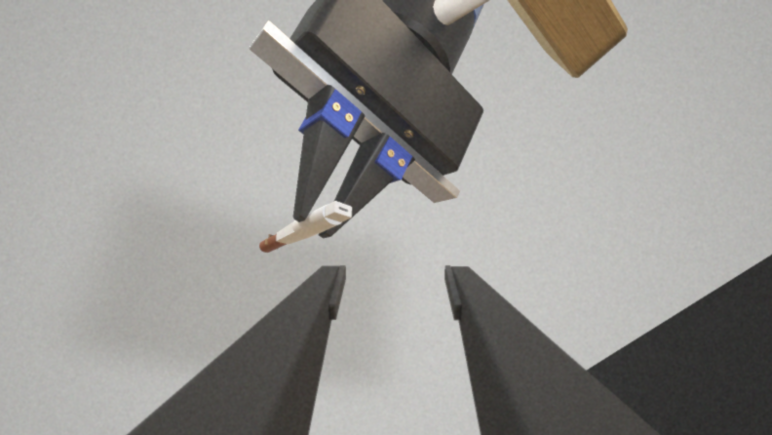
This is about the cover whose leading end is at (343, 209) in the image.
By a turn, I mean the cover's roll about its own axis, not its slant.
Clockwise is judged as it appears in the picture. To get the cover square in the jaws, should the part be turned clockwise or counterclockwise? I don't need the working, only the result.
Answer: clockwise
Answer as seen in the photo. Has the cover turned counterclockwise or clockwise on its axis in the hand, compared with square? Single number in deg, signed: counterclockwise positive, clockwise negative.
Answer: 20
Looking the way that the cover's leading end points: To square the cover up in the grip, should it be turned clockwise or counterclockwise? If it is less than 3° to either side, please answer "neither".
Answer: counterclockwise
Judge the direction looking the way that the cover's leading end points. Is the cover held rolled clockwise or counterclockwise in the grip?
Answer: clockwise
